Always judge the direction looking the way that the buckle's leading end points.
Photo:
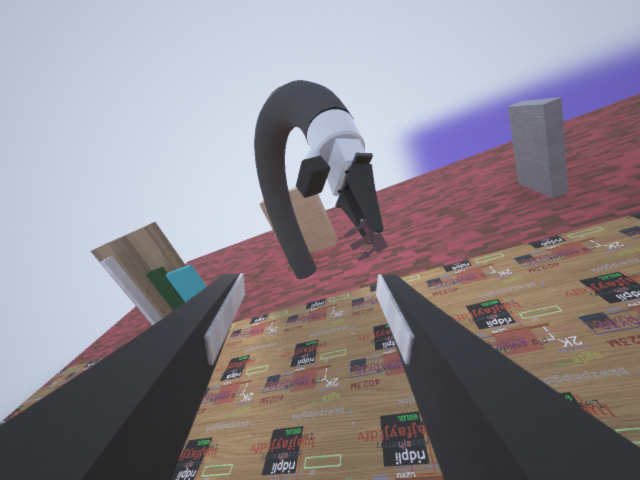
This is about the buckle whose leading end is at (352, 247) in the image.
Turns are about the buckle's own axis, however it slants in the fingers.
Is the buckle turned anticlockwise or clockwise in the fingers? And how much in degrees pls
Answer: Anticlockwise, 21°
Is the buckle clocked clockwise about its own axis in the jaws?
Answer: No
